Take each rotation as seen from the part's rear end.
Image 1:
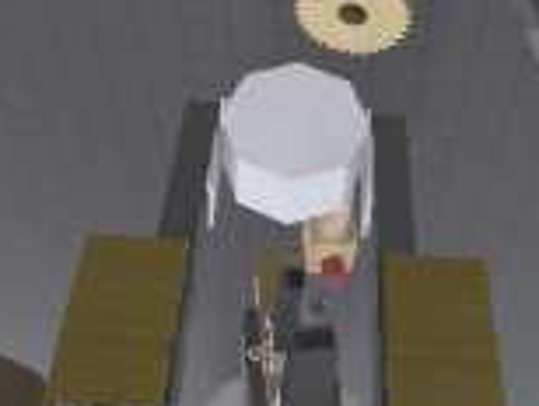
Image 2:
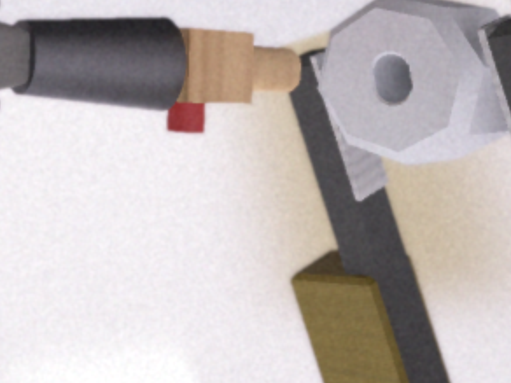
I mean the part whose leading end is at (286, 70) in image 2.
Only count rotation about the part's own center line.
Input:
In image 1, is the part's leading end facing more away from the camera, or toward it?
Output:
Toward
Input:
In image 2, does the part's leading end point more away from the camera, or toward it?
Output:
Away
